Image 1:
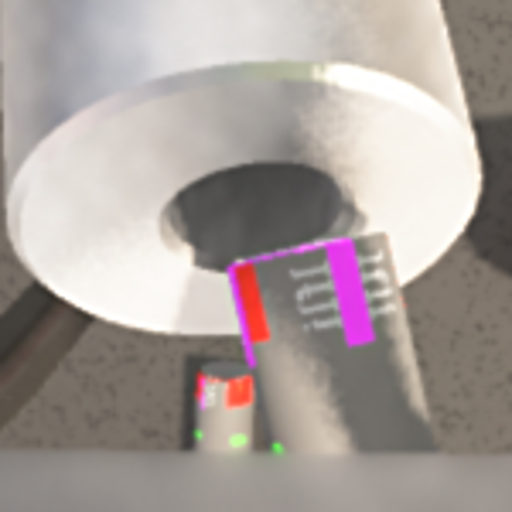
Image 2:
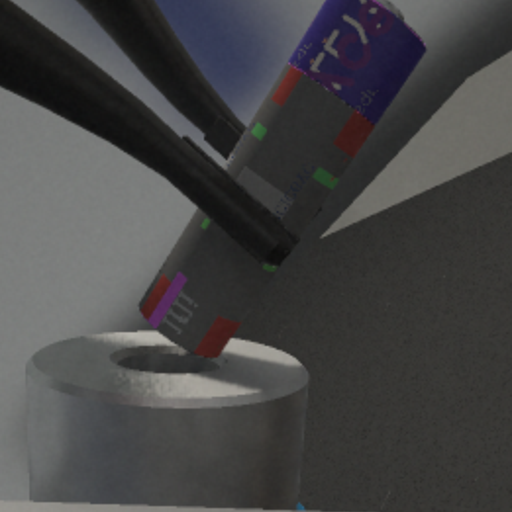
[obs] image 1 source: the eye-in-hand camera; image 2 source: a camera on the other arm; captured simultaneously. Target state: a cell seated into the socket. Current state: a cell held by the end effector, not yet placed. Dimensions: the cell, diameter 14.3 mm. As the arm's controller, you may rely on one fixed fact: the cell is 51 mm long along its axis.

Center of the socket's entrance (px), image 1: (259, 221)
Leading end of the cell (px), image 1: (306, 247)
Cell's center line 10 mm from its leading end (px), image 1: (331, 359)
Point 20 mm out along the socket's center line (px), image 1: (289, 424)
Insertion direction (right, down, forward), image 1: [-0.21, -0.85, 0.49]
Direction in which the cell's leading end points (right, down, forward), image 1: [-0.22, -0.98, -0.02]
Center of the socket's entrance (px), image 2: (168, 358)
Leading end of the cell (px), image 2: (178, 330)
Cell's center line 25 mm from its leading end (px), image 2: (272, 186)
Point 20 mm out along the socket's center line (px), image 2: (173, 218)
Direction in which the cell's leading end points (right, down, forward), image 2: [-0.55, 0.76, 0.36]
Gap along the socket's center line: 3.5 mm
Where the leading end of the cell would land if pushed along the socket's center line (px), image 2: (178, 353)
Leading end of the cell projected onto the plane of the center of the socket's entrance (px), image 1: (301, 214)
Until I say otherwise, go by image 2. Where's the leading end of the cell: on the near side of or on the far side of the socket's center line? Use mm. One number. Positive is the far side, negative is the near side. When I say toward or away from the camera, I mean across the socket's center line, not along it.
3.5
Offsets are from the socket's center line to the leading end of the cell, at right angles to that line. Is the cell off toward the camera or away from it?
away
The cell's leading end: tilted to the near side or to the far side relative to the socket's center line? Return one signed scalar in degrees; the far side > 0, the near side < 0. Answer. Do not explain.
8
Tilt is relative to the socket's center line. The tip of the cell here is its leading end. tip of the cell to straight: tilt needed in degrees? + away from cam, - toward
-8°
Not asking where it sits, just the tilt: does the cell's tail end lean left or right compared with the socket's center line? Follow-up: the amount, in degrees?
29° right
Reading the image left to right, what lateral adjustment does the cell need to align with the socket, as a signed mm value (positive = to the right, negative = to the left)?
-1.3 mm
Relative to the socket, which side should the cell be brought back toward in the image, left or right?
Left
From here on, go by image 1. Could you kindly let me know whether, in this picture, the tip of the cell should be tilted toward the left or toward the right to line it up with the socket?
The tip should be tilted toward the right.
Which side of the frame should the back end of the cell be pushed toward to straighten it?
Left
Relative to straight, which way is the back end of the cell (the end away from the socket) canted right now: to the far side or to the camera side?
Far side
